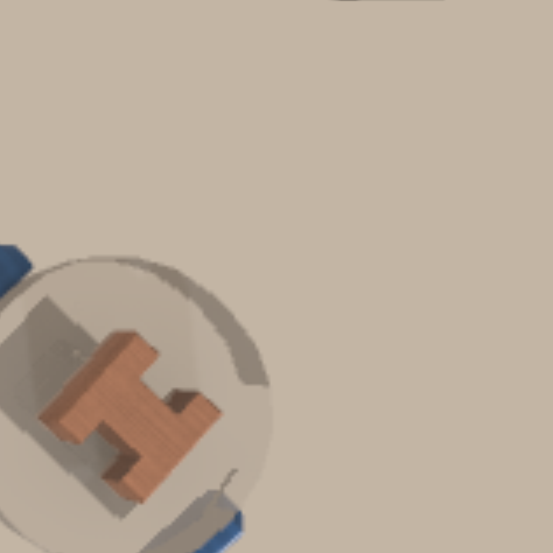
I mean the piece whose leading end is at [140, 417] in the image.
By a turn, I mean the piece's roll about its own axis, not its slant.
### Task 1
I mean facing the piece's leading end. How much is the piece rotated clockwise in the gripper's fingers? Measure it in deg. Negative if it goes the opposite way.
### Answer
-7
